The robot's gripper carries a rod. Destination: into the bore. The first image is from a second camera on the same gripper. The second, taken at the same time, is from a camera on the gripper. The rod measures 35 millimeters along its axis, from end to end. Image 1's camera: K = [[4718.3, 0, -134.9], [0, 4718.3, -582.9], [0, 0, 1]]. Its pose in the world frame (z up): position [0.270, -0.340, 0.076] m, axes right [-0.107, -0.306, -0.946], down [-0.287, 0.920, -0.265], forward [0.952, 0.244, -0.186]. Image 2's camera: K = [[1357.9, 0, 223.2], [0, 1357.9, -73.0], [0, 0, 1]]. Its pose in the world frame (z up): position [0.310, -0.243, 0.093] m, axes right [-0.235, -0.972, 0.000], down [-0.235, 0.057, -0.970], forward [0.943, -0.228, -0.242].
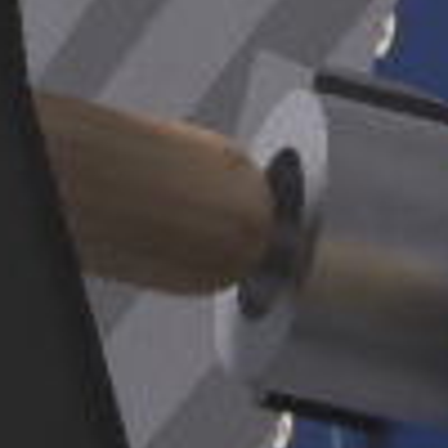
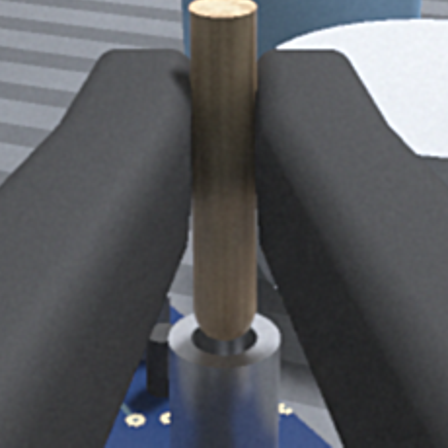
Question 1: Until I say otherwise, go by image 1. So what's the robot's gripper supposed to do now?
It's lined up and straight, so slide it straight in.
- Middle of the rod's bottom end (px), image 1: (266, 231)
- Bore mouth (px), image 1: (270, 234)
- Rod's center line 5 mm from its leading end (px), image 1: (142, 201)
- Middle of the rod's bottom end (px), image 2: (224, 335)
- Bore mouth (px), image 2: (224, 337)
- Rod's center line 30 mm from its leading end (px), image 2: (223, 54)
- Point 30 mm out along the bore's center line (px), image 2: (224, 56)
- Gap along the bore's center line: 0 mm
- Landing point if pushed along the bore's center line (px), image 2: (224, 337)
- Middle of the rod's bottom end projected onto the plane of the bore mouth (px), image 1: (270, 232)
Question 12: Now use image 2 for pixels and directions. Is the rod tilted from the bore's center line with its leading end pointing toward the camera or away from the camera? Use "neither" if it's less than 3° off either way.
neither
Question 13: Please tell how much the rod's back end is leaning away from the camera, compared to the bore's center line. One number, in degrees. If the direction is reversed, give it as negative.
0
